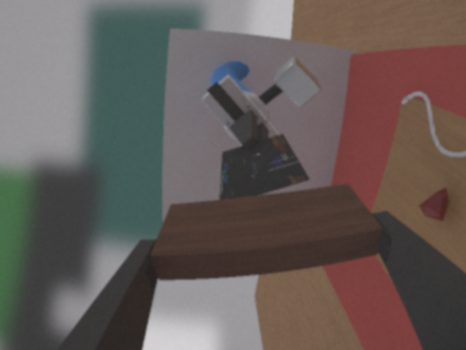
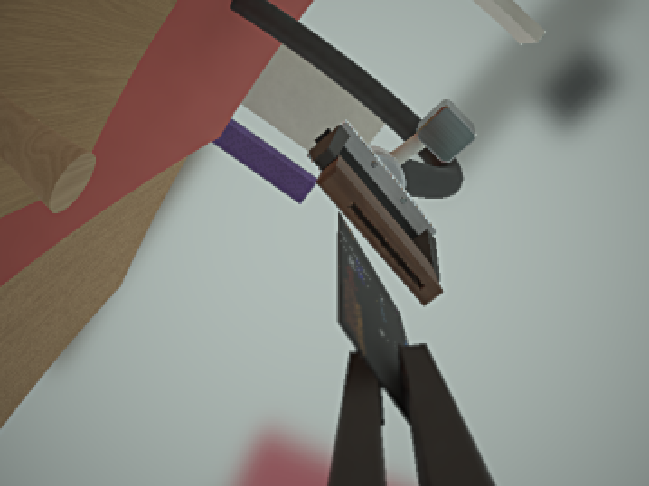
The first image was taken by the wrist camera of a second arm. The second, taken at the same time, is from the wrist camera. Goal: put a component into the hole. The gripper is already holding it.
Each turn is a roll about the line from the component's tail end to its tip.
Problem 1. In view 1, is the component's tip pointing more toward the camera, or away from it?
Toward
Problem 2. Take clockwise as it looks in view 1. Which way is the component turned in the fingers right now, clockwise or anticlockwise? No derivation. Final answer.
Clockwise
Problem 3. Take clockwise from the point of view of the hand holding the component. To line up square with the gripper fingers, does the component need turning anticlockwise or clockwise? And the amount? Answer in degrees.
Clockwise, 23.1°
